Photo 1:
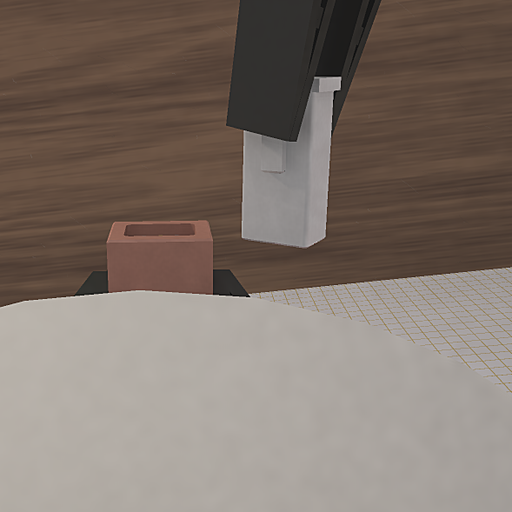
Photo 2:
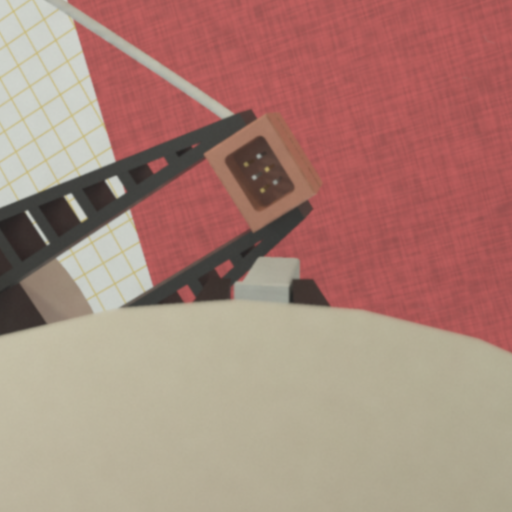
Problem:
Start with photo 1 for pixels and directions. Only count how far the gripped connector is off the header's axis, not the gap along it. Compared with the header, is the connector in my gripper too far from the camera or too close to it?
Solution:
It's too close to the camera.
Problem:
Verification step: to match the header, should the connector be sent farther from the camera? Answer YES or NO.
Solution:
YES
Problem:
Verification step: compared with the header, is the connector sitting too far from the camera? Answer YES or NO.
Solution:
NO
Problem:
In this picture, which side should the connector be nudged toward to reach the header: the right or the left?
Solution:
It should be nudged toward the left.
